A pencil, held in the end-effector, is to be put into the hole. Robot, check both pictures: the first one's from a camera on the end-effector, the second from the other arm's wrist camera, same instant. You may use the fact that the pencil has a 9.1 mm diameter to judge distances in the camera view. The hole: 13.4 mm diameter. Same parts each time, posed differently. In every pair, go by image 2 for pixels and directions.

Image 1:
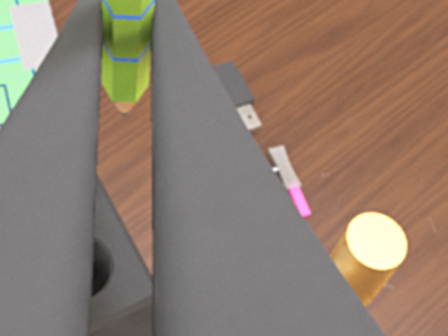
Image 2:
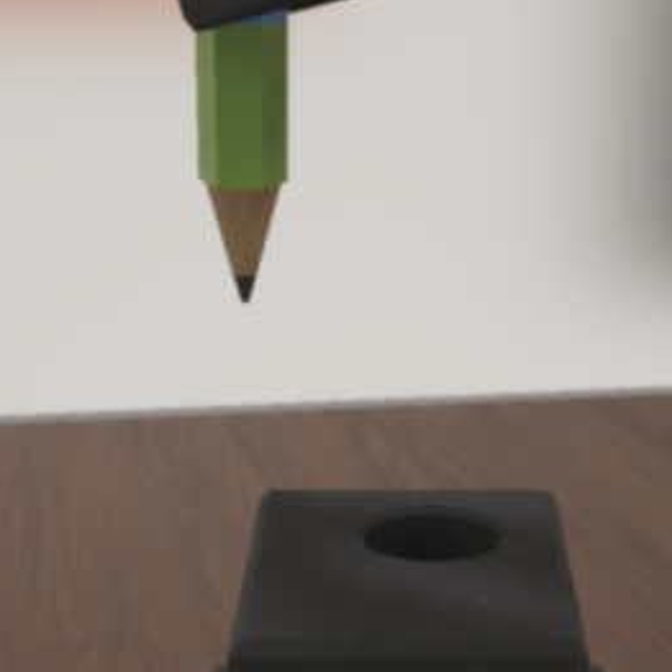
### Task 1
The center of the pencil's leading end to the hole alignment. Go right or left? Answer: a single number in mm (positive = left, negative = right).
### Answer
-18.3

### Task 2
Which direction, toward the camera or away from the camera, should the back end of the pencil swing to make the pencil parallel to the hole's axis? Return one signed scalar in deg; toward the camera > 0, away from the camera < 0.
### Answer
0

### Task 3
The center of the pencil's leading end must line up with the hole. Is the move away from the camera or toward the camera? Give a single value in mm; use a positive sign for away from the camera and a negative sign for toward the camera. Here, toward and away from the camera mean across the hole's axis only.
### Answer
-20.8
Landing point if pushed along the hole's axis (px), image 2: (251, 463)

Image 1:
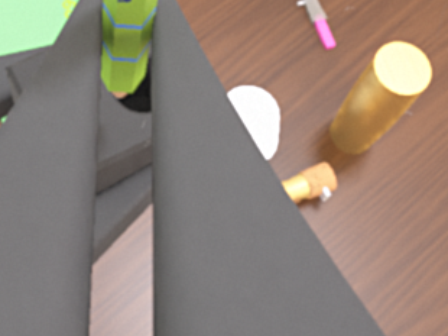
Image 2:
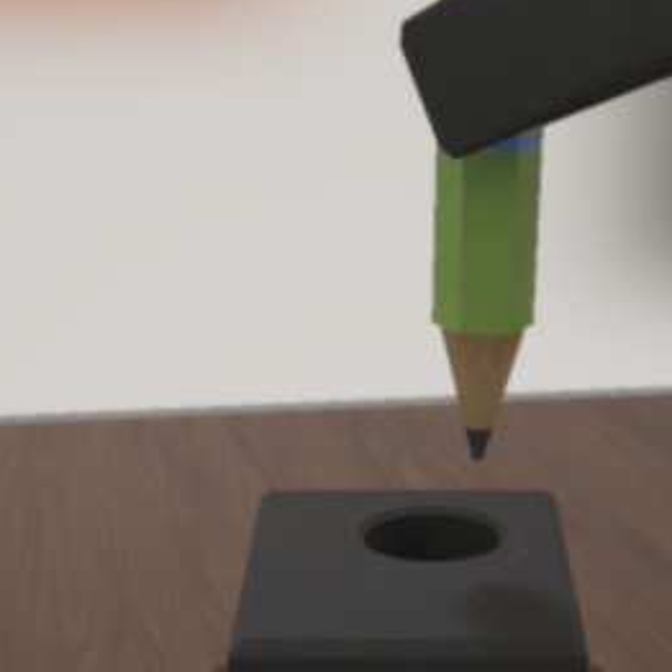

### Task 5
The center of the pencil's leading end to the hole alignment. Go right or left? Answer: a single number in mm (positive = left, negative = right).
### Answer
4.2

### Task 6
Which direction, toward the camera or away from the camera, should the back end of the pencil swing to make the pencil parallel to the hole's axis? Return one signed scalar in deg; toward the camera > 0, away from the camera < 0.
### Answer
2

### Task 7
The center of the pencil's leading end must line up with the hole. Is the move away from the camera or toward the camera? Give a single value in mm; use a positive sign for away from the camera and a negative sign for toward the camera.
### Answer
7.9
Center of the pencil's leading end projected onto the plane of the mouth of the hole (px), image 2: (475, 564)

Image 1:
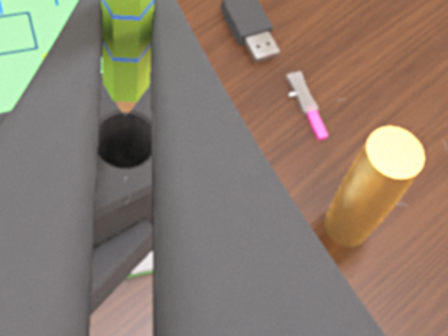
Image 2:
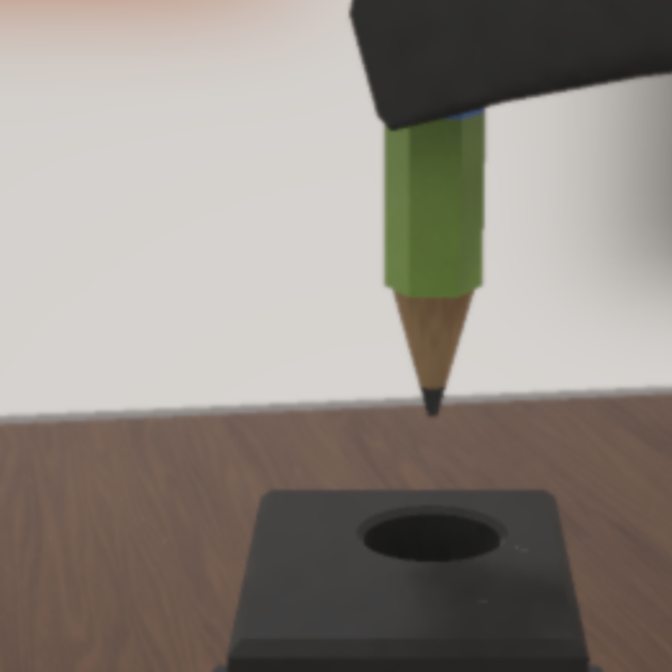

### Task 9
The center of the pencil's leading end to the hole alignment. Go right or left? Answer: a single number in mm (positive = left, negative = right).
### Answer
0.0

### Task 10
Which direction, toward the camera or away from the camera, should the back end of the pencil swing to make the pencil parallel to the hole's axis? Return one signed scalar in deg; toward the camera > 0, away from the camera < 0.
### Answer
0

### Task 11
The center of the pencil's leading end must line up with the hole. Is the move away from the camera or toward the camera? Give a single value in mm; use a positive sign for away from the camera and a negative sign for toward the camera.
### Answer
0.0
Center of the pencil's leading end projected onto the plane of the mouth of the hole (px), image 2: (431, 532)
